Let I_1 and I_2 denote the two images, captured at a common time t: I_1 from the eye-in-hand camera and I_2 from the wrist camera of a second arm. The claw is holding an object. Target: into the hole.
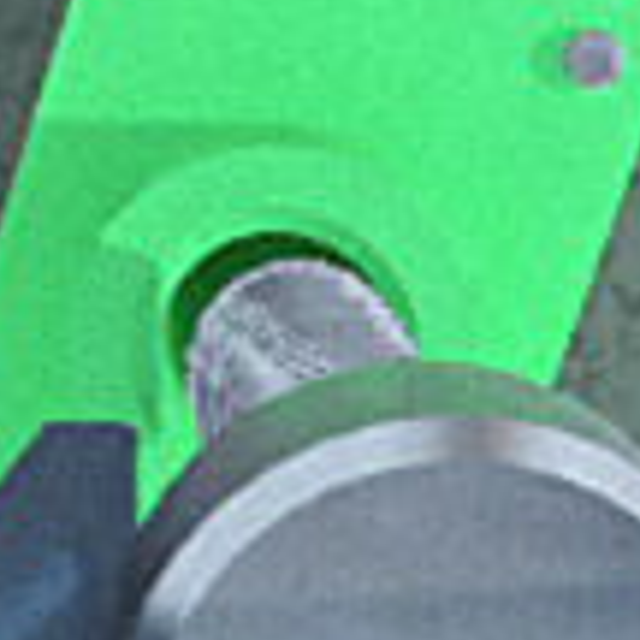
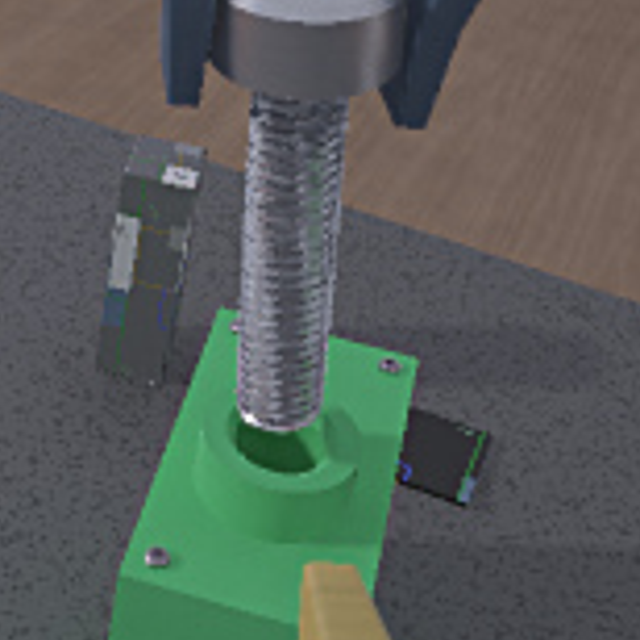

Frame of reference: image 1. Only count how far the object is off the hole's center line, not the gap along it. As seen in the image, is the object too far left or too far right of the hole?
Too far right
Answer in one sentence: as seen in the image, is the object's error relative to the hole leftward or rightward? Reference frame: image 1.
Its error is rightward.
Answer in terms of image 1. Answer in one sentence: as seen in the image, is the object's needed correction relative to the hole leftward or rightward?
Its needed correction is leftward.
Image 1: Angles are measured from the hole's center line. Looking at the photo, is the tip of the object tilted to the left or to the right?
To the left.
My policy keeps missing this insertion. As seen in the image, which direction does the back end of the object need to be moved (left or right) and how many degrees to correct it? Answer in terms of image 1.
Left, 6.4 degrees
